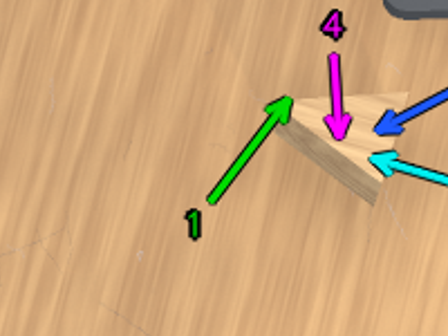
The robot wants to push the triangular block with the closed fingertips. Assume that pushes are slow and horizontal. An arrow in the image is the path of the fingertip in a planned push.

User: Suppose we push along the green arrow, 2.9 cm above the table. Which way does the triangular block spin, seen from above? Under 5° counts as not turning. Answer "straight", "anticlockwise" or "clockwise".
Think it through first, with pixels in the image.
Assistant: The push goes from [211, 200] to [287, 101].
In the image, it goes mostly up.
The center of mass is at [351, 141]. Projected to the push's height, it's at [352, 134].
The push's line passes left of the center of mass.
Pushing up, left of the center of mass, turns it clockwise.
Answer: clockwise
